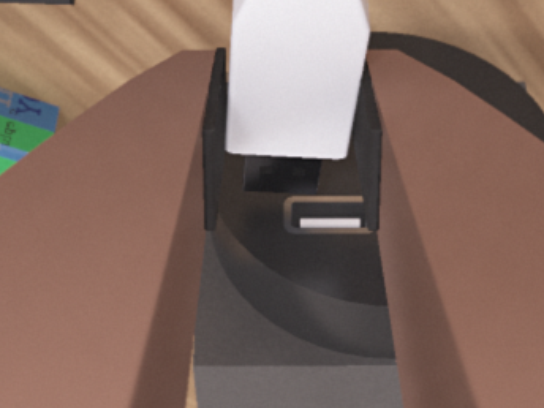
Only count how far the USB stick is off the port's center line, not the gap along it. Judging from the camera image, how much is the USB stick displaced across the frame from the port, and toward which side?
8.3 mm toward the left

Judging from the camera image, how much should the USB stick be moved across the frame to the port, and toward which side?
8.3 mm toward the right

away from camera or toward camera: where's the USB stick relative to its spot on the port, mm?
away from camera, 2.7 mm

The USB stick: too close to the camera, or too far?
Too far

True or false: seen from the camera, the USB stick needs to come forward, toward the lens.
True

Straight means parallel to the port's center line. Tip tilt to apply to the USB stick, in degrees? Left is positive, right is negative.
-5°
